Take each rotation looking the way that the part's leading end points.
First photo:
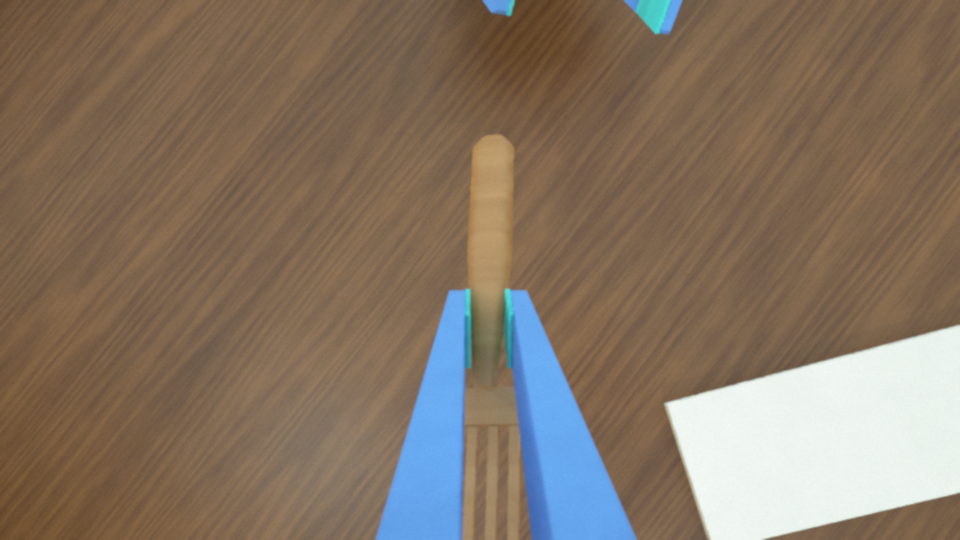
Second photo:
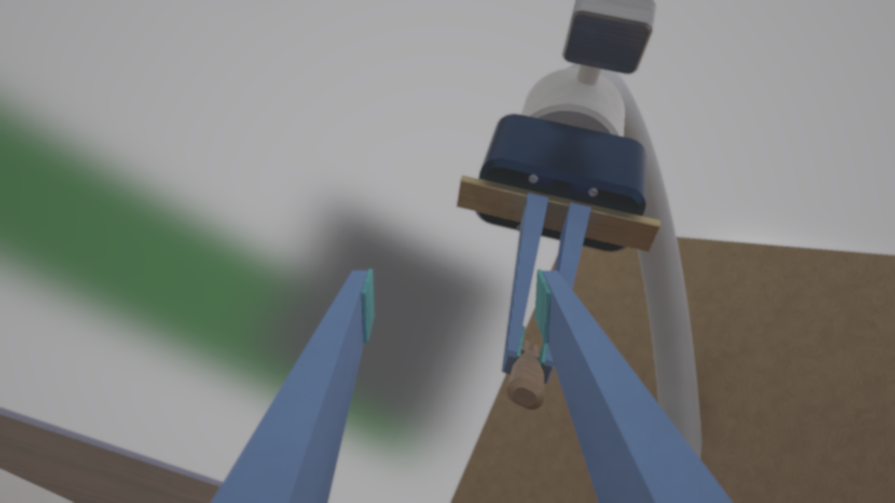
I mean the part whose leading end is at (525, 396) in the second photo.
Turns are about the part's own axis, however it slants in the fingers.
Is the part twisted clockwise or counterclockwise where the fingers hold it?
counterclockwise
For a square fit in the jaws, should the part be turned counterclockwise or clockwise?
clockwise
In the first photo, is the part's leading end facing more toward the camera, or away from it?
away
